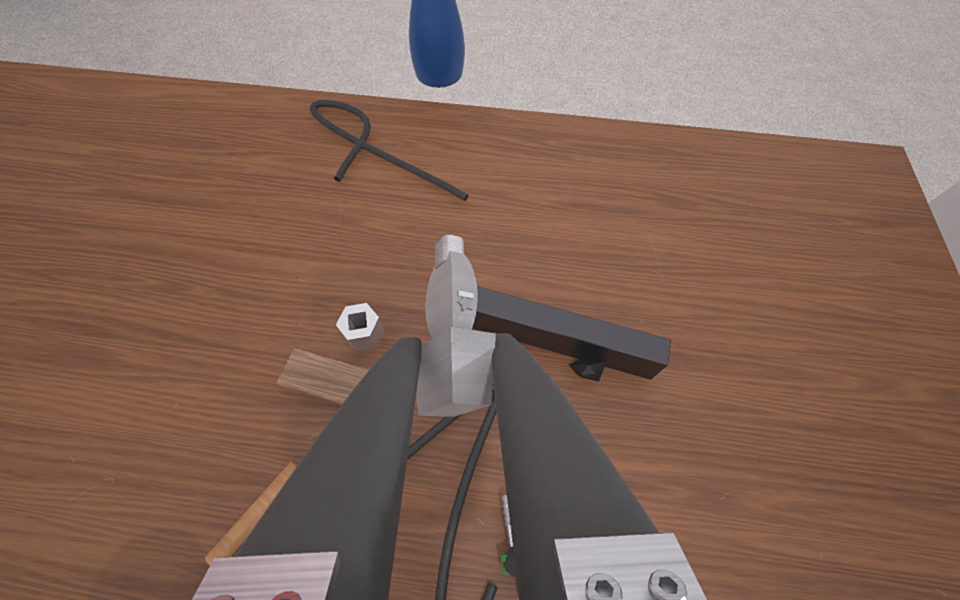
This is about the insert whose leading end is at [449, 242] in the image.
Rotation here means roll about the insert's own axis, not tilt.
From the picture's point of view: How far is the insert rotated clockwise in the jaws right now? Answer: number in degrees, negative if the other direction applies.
+30.7
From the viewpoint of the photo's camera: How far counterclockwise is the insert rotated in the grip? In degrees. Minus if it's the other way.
-30.7
